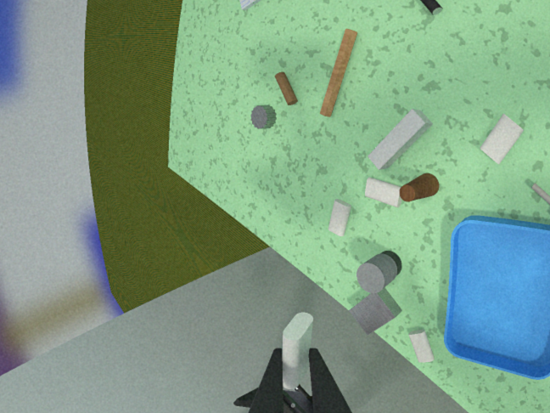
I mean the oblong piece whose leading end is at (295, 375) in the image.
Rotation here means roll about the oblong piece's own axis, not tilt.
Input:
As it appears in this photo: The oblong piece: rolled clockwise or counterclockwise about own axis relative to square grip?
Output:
clockwise
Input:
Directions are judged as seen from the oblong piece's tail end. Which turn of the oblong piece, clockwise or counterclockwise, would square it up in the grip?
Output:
counterclockwise
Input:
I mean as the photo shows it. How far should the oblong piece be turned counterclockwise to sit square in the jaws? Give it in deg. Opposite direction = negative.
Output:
29
